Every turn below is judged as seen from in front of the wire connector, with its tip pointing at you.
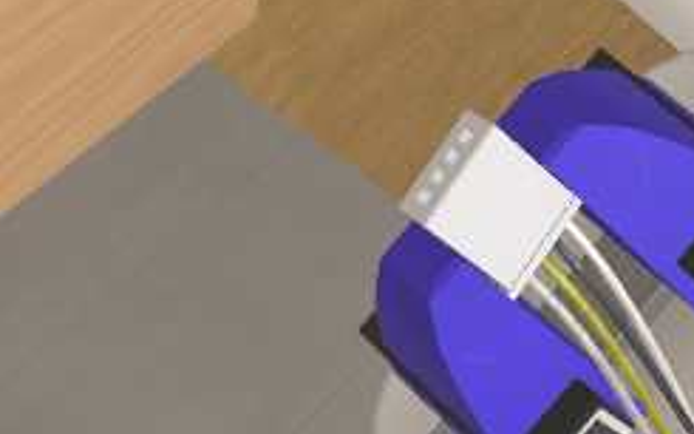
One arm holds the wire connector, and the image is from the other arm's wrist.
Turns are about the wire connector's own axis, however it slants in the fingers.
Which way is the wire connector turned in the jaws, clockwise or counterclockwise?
Counterclockwise

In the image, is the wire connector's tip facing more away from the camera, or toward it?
Toward

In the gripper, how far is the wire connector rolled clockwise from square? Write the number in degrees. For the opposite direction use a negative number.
-6.6
